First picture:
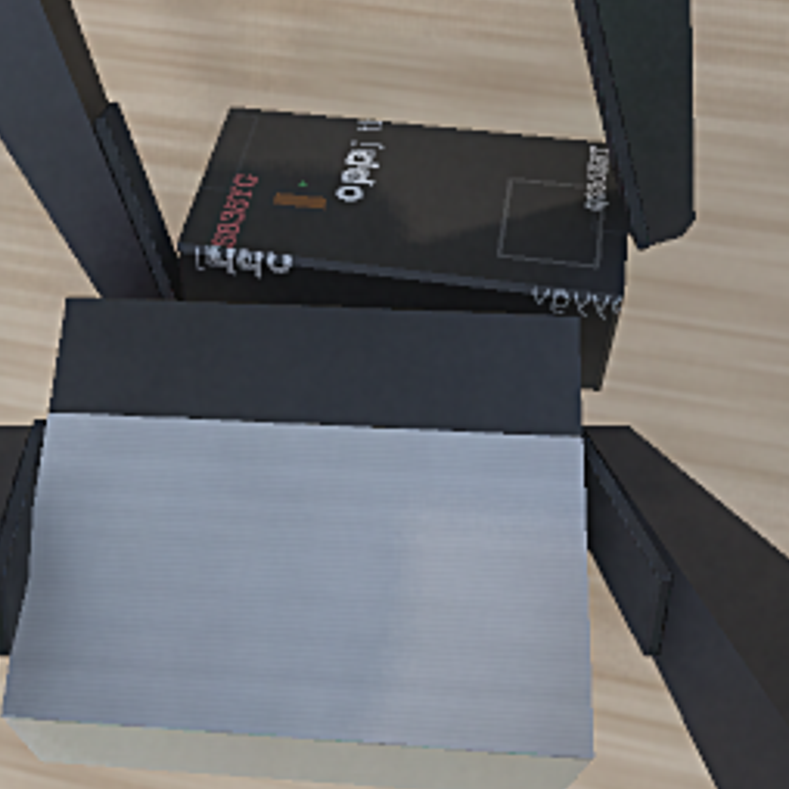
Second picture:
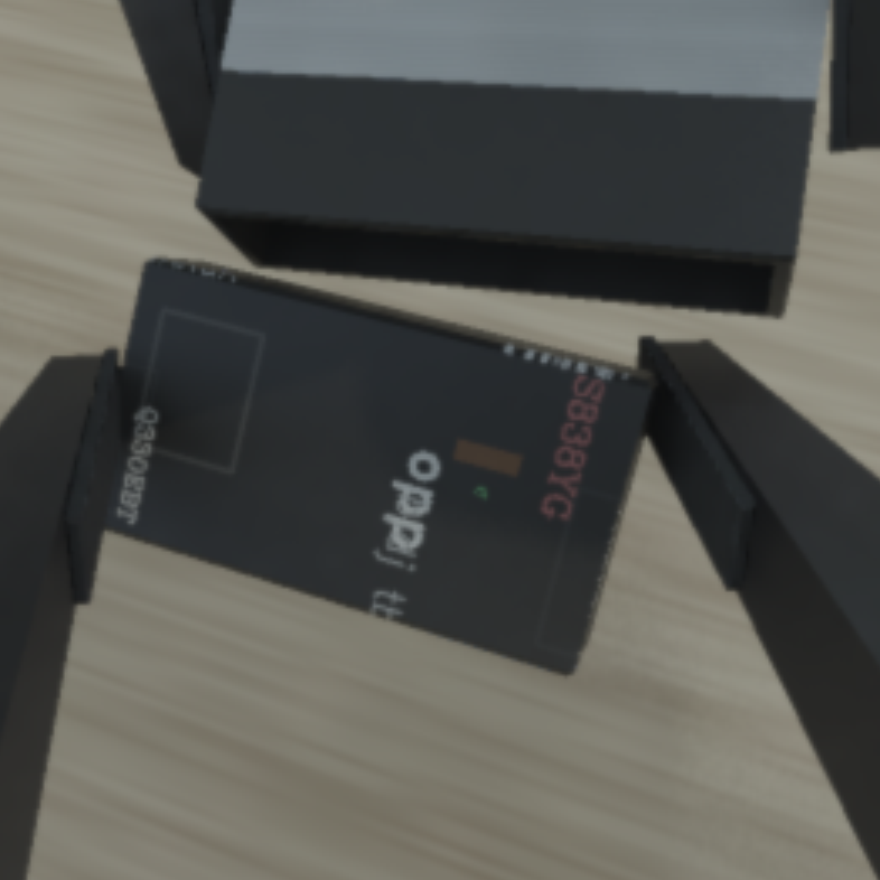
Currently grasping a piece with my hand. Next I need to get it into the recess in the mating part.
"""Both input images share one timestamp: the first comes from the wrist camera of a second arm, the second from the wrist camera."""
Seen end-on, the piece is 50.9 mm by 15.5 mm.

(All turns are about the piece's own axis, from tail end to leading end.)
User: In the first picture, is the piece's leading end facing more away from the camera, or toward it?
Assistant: toward
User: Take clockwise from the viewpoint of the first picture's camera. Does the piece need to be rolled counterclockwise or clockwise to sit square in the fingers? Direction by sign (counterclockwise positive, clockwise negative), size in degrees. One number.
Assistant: 18
